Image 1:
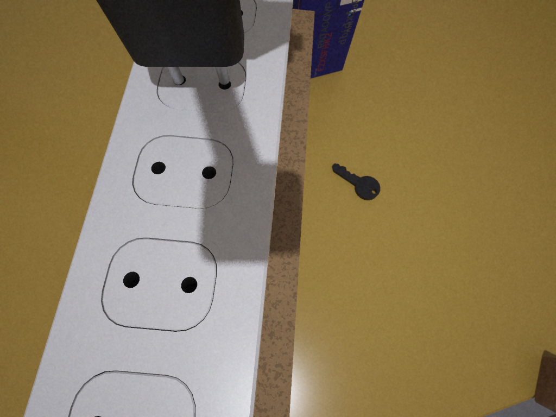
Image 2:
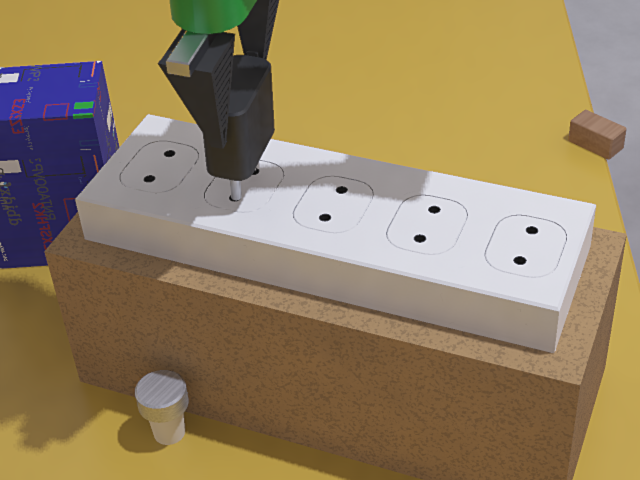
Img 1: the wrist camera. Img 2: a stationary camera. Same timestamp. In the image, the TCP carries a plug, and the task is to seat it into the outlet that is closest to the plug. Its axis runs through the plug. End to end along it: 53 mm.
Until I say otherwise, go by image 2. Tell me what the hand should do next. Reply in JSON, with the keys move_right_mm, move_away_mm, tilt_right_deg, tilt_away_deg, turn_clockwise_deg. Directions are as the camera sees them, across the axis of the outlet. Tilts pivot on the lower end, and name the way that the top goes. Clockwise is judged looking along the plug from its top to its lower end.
{"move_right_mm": 0.1, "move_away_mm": 0.0, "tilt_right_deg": -2, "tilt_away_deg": 3, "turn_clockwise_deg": 5}

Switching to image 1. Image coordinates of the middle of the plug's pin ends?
[201, 80]

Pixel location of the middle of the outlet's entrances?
[202, 82]

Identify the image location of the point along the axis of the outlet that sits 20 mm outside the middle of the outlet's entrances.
[190, 41]

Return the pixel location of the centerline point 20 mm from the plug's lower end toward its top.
[187, 42]

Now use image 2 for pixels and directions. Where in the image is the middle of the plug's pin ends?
[244, 183]

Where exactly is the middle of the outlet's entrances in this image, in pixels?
[244, 184]

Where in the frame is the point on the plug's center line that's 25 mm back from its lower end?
[240, 137]

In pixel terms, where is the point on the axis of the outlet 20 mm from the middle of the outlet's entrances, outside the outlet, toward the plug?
[239, 146]

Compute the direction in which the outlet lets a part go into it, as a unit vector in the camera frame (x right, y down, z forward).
[0.05, 0.75, 0.66]

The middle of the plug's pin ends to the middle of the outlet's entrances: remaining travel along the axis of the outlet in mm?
1 mm

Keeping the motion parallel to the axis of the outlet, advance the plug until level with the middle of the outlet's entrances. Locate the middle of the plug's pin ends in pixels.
[244, 184]

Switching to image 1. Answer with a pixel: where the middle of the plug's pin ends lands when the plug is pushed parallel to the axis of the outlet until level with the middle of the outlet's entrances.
[202, 82]
